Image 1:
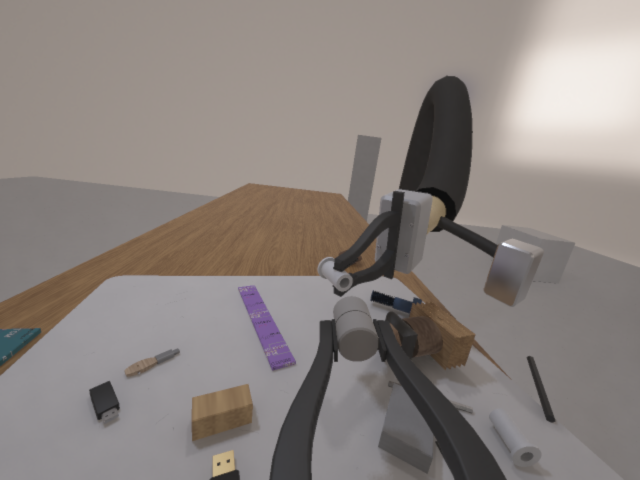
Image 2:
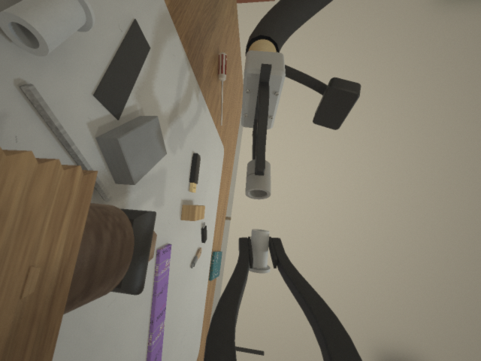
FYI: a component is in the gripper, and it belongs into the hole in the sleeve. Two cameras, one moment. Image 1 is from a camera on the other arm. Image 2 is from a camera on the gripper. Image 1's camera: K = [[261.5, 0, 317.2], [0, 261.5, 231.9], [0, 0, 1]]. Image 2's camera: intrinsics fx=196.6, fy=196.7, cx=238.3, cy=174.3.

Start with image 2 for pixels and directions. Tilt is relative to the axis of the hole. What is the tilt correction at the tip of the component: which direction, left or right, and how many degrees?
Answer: Left, 3°

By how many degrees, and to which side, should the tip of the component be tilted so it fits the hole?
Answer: 3° to the left

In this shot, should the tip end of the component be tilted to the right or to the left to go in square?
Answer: It should be tilted to the left.

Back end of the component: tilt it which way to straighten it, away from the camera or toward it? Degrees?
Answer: Toward the camera, 22°

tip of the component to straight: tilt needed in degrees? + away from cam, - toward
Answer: +22°

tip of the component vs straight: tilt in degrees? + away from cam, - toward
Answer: -22°

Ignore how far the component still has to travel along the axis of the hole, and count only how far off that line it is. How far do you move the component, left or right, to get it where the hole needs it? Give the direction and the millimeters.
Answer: 3.1 mm left

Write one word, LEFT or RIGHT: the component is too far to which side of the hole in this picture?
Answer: RIGHT

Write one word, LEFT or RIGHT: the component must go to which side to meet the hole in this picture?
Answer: LEFT
